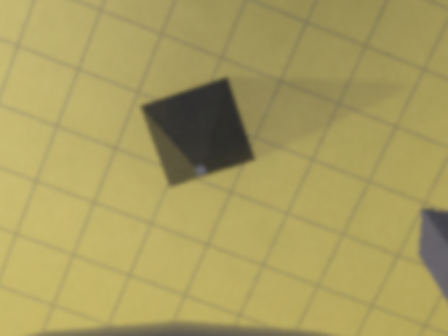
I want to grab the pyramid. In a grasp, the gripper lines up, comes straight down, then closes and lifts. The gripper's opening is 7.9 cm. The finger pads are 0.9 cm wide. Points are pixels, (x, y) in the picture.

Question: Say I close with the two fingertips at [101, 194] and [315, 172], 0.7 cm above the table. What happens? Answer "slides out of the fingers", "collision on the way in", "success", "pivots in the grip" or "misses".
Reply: slides out of the fingers
